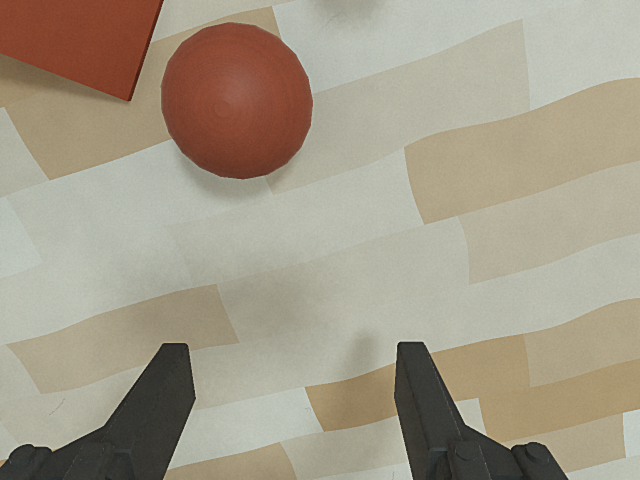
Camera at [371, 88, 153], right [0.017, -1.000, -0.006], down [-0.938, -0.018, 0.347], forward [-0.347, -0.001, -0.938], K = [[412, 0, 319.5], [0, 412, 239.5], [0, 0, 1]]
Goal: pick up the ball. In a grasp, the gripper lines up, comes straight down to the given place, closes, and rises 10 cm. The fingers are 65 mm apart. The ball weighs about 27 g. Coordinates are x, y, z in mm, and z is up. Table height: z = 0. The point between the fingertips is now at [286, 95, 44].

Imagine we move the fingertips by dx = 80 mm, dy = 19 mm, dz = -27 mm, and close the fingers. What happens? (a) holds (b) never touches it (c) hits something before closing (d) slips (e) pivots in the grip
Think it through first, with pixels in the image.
Open fingertips: [135, 107] and [341, 104]
Their height above the table: 17 mm
Way in: clear.
The fingers overlap it by 28 mm from their tips.
Width at the pads: 44 mm
Once gripped, the pads press on it head-on.
Weight: about 27 g
Center of mass: [239, 105], 0 mm horizontally from the middle of where it's gripped
The pads can hold that.
Answer: a

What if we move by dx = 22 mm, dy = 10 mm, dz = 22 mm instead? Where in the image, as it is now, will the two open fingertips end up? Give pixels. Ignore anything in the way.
[121, 355] and [378, 353]

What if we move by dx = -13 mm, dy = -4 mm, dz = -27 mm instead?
[226, 355] and [392, 354]

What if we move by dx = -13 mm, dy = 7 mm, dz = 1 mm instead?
[172, 405] and [370, 404]
